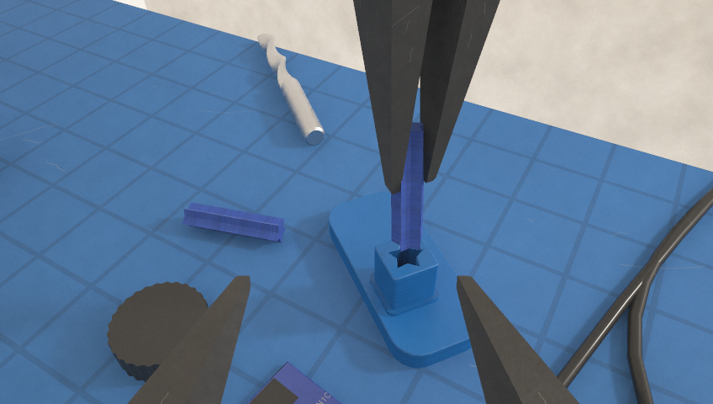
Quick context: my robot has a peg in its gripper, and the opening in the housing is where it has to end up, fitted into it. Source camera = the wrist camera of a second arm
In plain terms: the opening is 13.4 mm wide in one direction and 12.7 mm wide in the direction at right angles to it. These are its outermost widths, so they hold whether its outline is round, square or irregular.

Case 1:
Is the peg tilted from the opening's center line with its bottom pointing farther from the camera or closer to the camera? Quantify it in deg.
Closer, 11 degrees

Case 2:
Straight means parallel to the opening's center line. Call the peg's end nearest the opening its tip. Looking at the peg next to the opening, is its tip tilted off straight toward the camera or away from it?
Its tip is tilted off toward the camera.

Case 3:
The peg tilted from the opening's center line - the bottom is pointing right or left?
Right
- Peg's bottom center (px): (407, 242)
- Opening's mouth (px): (406, 254)
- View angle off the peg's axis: 52 degrees
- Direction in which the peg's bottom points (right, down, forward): [0.05, 0.84, 0.55]
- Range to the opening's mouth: 20.8 cm

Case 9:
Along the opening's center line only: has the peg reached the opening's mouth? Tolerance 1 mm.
No
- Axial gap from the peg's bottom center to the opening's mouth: 7.9 mm
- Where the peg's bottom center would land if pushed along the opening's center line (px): (406, 256)
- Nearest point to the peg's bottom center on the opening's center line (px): (407, 241)
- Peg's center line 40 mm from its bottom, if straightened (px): (414, 158)
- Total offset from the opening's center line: 0.7 mm
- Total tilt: 11 degrees
